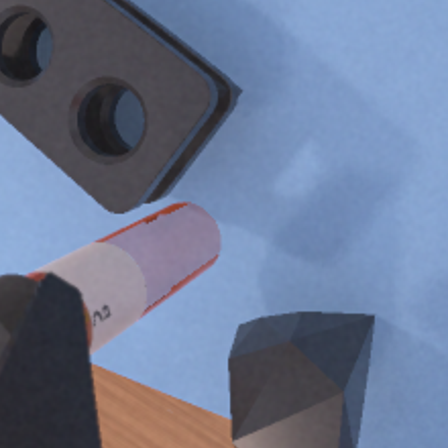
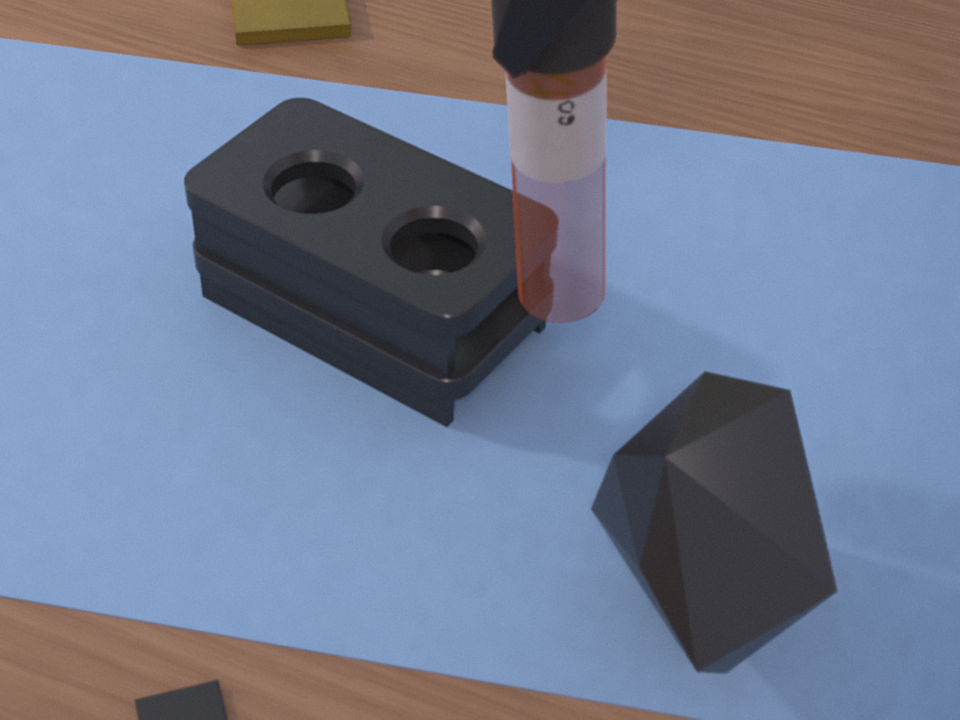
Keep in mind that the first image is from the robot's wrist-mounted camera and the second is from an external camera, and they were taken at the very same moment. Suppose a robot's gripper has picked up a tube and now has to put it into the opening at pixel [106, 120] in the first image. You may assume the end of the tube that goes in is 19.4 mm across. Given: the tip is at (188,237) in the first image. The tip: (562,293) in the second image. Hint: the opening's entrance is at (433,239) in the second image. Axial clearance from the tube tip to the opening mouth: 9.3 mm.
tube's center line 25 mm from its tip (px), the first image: (144,264)
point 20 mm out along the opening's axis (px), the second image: (434,173)
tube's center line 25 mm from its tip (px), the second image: (559,212)
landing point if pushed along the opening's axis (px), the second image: (559,323)
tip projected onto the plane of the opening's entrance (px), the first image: (199,231)
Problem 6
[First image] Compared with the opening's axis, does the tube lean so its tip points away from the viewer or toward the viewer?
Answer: toward
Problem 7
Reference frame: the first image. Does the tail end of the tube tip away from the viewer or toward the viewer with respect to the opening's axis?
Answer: away
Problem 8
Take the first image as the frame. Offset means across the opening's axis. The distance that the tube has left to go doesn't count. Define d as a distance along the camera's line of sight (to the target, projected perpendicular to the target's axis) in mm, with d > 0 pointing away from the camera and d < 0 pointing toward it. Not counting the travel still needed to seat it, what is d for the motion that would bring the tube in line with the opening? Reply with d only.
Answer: 17.8
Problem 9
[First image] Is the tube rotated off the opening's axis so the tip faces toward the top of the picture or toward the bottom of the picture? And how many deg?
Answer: 2° up
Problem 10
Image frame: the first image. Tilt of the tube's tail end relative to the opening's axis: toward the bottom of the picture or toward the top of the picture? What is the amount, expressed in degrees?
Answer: 2° down
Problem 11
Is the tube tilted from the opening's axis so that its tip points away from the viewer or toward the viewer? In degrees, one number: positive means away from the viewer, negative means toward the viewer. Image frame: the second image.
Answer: 4
